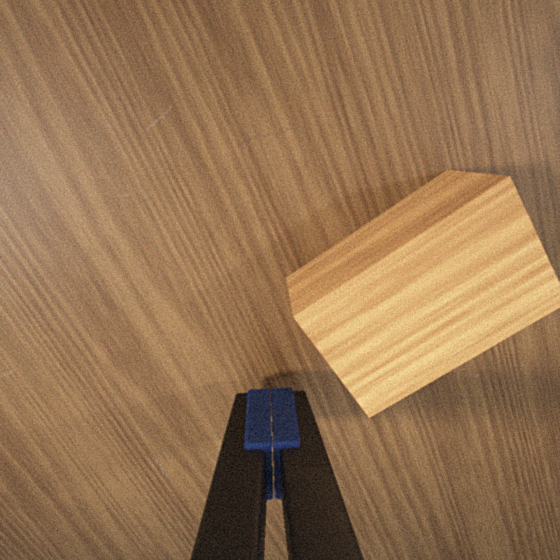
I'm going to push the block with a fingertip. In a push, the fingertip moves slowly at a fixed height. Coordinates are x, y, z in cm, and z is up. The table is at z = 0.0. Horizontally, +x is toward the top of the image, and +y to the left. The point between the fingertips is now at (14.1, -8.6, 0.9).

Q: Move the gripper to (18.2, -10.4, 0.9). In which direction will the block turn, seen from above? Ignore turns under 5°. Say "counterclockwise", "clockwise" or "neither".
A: clockwise

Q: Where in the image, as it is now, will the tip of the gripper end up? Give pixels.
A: (333, 289)

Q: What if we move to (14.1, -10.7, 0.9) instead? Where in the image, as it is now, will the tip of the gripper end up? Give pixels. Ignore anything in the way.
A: (336, 411)
